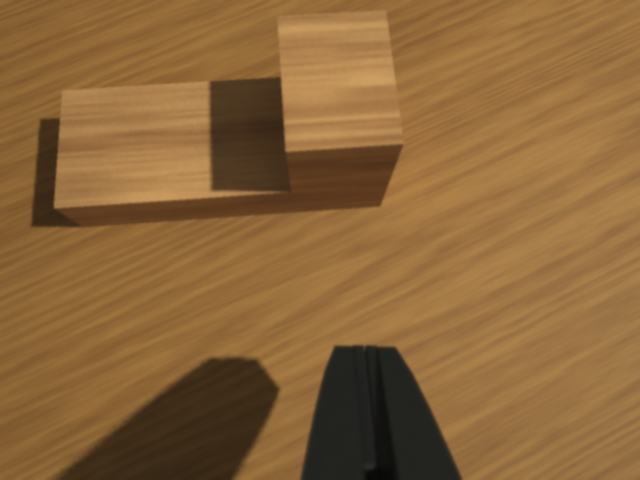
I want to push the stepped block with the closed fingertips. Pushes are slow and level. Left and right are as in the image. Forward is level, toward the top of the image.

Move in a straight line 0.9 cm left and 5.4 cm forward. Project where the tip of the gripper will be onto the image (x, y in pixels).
(320, 138)

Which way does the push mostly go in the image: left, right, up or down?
up

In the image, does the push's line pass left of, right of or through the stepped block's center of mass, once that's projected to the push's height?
Right of it

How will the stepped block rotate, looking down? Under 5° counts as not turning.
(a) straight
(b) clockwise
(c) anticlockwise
c
